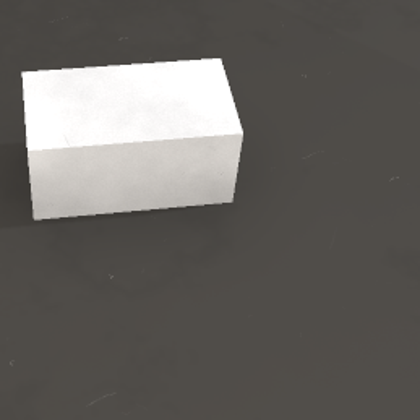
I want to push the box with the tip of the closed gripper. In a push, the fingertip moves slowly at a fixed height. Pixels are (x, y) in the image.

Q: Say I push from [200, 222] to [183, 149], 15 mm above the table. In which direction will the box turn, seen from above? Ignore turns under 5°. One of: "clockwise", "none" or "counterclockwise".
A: counterclockwise
